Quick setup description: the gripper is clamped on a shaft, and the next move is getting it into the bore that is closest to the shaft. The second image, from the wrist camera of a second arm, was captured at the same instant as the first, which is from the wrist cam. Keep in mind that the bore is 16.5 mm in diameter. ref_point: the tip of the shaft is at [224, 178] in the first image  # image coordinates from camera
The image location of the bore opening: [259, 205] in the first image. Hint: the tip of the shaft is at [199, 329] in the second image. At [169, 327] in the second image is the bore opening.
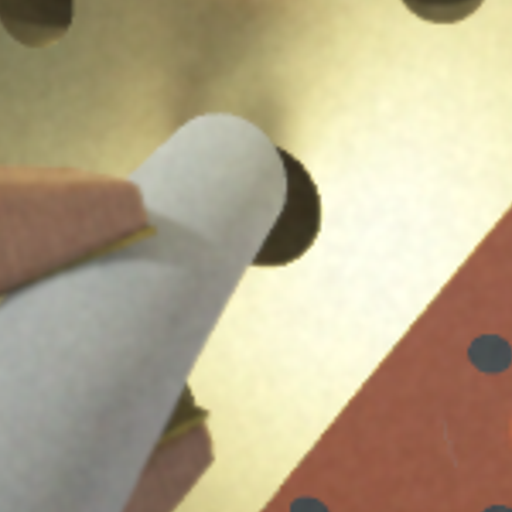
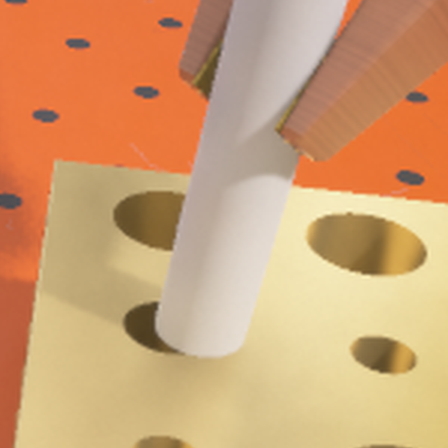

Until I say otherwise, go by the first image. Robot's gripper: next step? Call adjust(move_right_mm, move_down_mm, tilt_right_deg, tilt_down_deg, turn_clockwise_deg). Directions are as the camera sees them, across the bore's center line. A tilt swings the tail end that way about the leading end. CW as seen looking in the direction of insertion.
adjust(3.9, 3.8, -1, 3, 0)
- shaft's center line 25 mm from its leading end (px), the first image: [170, 246]
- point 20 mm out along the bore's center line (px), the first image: [220, 269]
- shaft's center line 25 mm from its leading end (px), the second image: [232, 210]
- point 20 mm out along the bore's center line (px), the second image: [191, 231]
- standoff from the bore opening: 0.6 mm
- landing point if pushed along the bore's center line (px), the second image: [199, 331]
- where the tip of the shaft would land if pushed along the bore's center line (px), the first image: [225, 177]
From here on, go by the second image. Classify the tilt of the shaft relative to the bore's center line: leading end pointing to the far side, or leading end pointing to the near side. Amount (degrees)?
far side, 3°
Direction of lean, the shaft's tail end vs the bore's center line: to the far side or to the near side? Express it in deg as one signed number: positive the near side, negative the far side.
3
